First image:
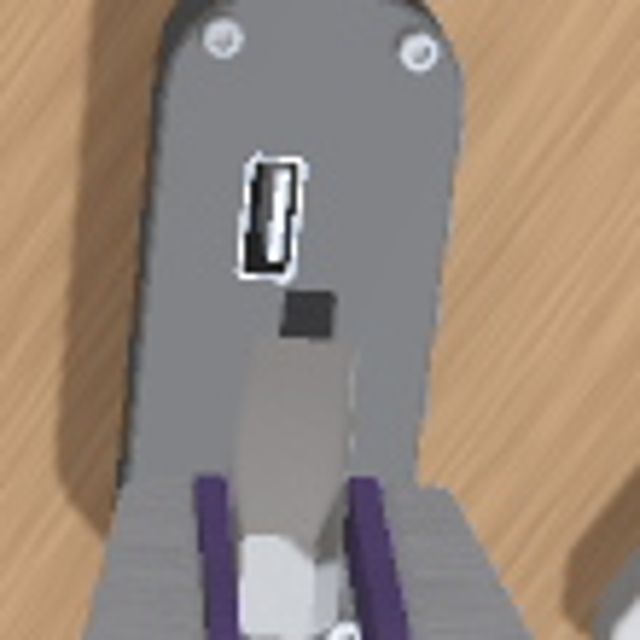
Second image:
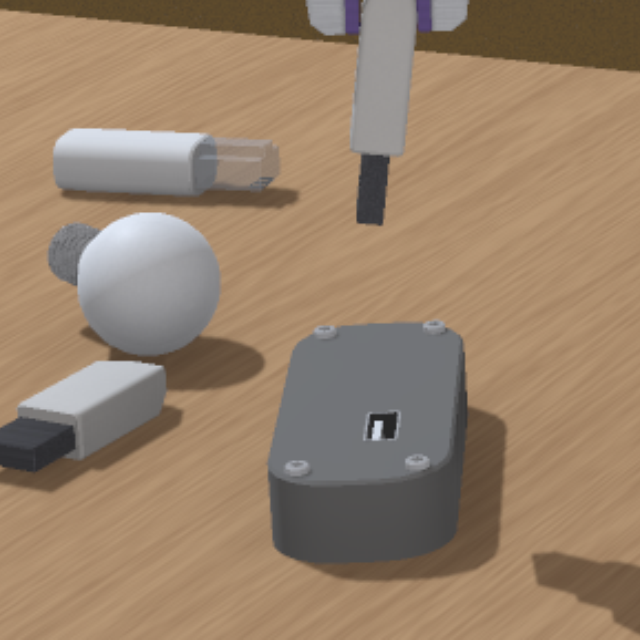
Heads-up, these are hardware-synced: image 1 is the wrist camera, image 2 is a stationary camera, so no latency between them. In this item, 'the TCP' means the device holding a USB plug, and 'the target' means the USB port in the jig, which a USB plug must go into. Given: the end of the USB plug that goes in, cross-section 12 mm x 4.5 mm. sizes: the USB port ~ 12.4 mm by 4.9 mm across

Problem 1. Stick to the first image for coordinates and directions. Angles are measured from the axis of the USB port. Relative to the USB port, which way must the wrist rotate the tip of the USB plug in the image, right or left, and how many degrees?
Left, 9.6 degrees
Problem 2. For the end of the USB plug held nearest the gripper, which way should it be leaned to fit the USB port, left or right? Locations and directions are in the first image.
right
